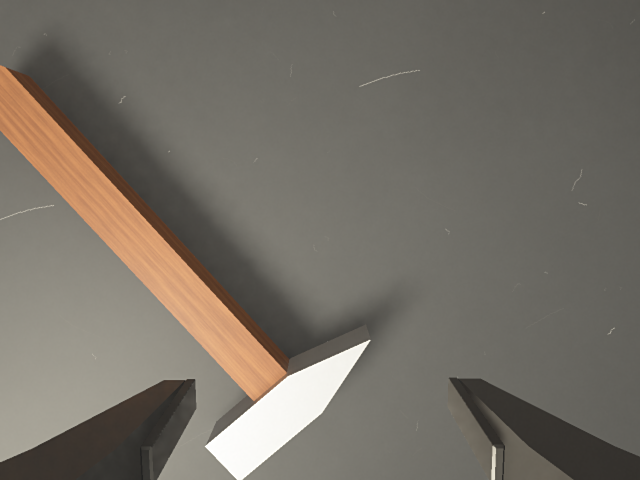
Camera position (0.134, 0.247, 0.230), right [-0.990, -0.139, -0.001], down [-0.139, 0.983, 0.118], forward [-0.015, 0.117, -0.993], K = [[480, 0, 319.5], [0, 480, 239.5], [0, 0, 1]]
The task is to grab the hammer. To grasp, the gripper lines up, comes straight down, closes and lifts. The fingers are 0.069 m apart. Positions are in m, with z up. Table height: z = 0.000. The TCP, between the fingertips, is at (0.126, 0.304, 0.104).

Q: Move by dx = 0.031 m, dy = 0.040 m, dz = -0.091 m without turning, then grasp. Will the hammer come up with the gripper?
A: No.

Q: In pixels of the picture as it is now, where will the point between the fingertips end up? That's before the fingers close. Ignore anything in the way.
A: (245, 381)

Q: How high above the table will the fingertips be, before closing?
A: 0.013 m

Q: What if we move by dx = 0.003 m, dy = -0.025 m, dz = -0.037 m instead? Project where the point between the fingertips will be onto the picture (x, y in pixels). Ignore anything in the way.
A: (323, 277)

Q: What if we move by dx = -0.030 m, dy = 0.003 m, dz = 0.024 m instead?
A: (450, 466)

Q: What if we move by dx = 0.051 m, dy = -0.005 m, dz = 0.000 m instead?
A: (137, 350)

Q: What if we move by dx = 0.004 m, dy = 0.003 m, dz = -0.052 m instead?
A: (311, 339)
